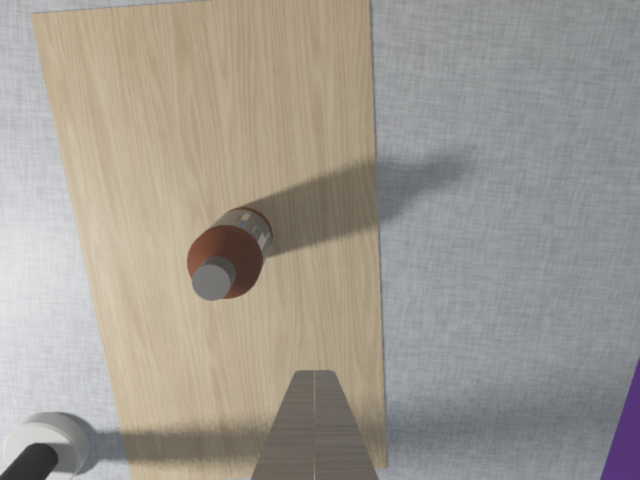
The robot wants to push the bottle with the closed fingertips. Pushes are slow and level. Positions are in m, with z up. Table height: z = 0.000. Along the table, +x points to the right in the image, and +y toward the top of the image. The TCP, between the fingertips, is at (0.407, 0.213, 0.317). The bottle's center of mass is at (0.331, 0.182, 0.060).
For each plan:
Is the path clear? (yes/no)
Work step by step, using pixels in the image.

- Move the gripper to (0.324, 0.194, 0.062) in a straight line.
Path of the gripper's tip: (314, 374) to (225, 238)
Height above the table: 0.317 m to 0.062 m
After 0.204 m, a finger hits the bottle at (214, 265).
Answer: no
